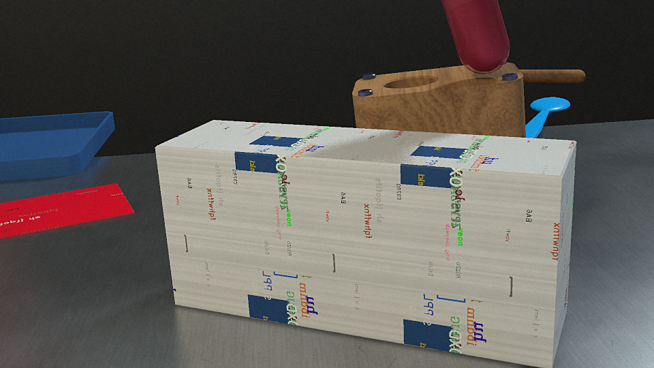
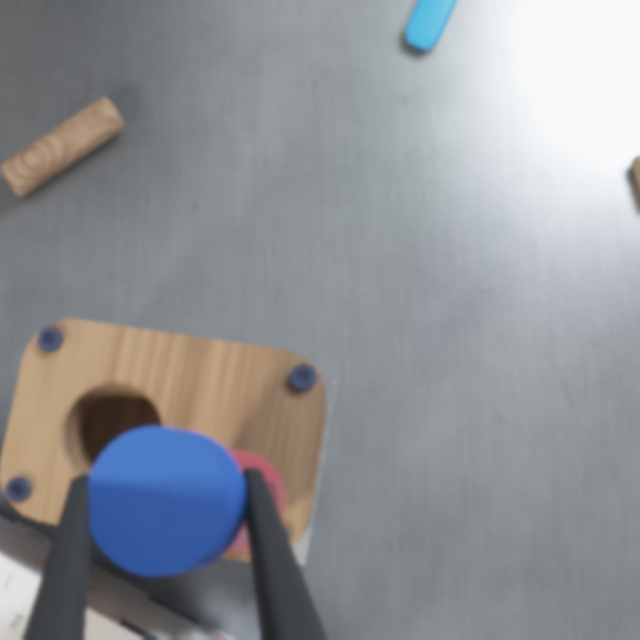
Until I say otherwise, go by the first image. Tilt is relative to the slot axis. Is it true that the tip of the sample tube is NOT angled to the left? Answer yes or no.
yes

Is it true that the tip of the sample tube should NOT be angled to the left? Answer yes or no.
no

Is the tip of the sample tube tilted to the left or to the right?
The tip is tilted to the right.

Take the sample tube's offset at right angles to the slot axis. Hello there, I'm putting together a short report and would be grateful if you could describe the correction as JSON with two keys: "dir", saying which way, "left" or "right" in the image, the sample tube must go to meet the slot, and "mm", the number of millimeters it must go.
{"dir": "left", "mm": 31.2}

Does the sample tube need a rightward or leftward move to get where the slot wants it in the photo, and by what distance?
Leftward, 31.2 mm

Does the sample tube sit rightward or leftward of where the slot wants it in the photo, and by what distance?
Rightward, 31.2 mm

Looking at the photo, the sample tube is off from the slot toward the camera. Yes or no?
Yes

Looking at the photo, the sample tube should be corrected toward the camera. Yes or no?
No

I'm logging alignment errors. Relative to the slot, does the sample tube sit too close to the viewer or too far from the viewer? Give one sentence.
It sits too close to the viewer.

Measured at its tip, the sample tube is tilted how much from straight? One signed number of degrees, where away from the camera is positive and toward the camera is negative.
+4°

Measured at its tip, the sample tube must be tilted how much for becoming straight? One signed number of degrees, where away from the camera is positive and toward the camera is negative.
-4°
